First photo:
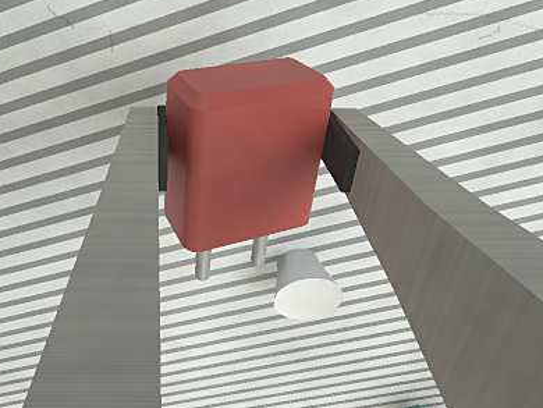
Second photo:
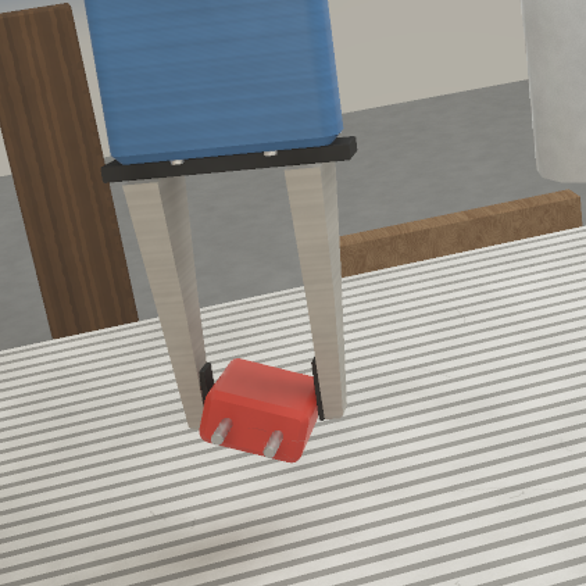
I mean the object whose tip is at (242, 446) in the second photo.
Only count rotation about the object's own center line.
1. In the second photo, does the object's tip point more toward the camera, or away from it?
toward
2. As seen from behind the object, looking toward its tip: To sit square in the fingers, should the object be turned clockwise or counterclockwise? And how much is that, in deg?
clockwise, 19 degrees
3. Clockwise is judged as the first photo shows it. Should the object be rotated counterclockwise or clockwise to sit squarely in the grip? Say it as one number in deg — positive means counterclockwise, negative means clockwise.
-19
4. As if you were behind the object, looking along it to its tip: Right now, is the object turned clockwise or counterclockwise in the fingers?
counterclockwise
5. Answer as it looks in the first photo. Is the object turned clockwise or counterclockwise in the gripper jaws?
counterclockwise
